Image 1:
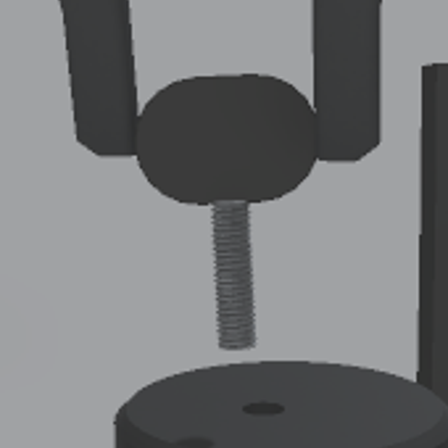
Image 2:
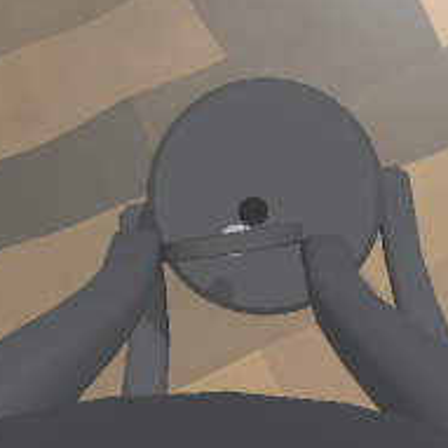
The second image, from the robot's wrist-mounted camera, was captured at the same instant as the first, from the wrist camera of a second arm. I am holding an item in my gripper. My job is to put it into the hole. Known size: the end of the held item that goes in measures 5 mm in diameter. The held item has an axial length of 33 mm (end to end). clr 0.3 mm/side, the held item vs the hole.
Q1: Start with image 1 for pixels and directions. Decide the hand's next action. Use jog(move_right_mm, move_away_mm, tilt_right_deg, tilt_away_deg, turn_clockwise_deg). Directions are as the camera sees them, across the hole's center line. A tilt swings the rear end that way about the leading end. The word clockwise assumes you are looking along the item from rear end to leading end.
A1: jog(3.3, 4.1, 2, -1, 0)
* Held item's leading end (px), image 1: [237, 346]
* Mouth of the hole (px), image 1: [263, 408]
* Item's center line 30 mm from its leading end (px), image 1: [225, 104]
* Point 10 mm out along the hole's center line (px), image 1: [263, 334]
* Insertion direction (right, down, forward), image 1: [0.00, 0.93, 0.38]
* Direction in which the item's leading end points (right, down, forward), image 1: [0.04, 0.93, 0.36]
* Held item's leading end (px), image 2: [239, 238]
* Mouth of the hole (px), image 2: [253, 211]
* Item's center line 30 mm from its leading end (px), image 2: [229, 243]
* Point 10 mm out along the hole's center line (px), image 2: [253, 212]
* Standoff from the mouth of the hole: 9.5 mm
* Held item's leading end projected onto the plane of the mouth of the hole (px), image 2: [239, 235]
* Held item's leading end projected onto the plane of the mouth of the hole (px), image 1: [238, 418]
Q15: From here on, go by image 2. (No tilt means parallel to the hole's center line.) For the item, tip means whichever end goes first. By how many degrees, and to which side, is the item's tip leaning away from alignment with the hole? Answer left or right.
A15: 2 degrees, right
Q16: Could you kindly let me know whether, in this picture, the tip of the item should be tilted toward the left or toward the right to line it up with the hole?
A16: The tip should be tilted toward the left.
